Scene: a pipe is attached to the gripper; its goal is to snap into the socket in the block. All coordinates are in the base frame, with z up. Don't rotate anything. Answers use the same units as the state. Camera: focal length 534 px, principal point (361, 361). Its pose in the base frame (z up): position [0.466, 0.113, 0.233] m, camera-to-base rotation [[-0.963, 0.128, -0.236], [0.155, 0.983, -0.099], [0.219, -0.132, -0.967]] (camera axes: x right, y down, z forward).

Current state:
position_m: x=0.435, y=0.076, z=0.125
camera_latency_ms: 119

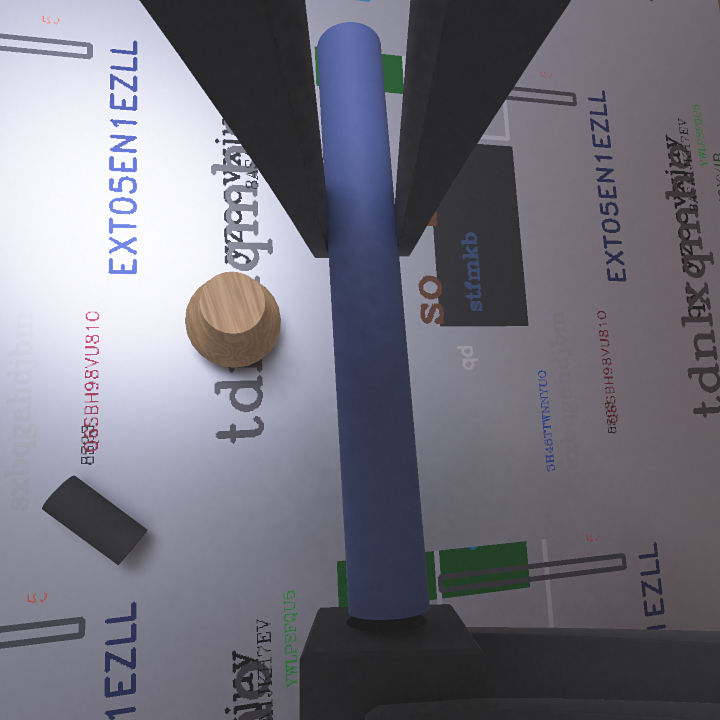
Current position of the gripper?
x=0.435, y=0.076, z=0.125
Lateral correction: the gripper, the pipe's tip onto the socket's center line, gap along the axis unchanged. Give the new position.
x=0.434, y=0.077, z=0.120
